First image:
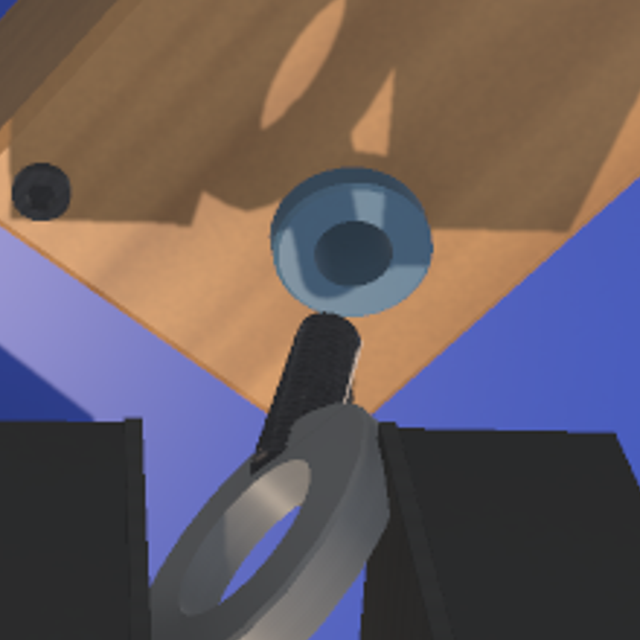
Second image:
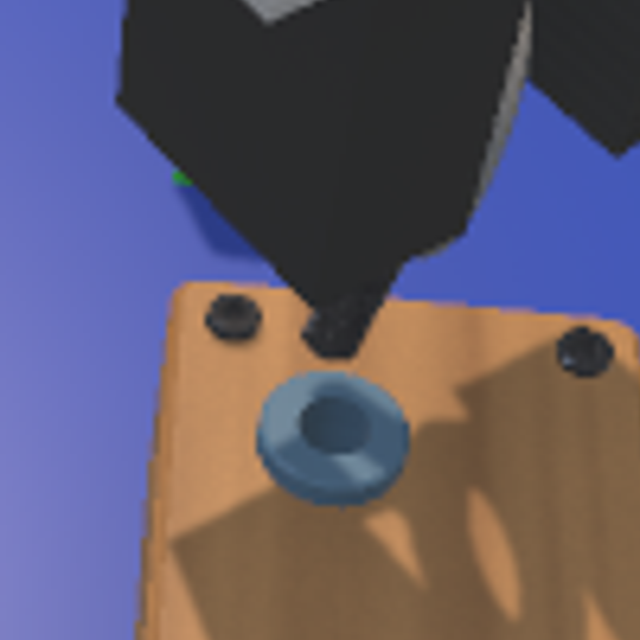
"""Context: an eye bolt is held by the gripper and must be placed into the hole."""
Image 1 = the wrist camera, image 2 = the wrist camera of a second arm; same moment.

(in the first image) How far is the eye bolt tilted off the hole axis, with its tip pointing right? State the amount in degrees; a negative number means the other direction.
17
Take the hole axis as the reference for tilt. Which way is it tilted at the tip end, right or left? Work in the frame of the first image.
right
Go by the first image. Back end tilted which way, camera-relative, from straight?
Toward the camera.
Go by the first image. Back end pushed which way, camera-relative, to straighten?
Away from the camera.
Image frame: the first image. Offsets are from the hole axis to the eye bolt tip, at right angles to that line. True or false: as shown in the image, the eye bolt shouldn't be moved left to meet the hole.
True
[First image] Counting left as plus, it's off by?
3.2 mm
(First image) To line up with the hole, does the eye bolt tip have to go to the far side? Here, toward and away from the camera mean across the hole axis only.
No
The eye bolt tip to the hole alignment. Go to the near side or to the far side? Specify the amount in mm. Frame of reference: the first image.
Near side, 4.0 mm
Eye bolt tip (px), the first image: (329, 338)
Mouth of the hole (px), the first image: (353, 254)
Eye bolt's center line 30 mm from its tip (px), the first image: (240, 617)
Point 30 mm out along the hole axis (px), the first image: (423, 530)
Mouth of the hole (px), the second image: (335, 426)
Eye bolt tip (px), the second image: (328, 343)
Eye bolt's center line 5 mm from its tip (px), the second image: (351, 299)
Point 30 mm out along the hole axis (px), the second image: (394, 172)
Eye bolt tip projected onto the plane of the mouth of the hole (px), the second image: (320, 377)
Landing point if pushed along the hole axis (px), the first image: (322, 303)
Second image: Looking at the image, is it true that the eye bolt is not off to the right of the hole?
Yes
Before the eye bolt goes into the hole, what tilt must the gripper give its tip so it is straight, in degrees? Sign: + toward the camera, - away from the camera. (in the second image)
-13°
